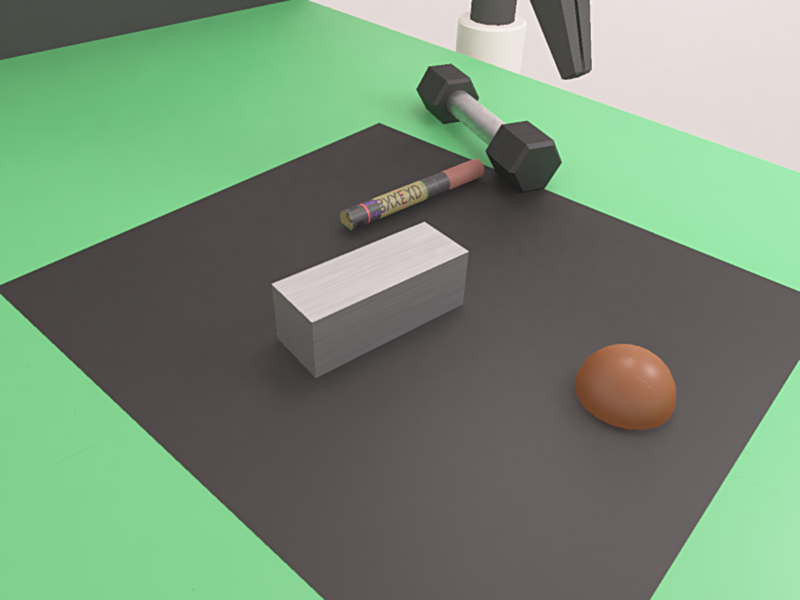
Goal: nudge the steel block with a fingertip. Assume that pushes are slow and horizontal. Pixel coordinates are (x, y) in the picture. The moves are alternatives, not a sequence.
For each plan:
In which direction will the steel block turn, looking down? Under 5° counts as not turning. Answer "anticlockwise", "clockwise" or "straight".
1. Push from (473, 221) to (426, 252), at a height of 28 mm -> straight
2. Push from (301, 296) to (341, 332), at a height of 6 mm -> anticlockwise
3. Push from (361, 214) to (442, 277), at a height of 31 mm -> clockwise
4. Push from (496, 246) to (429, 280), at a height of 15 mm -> straight
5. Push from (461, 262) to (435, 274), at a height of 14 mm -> straight
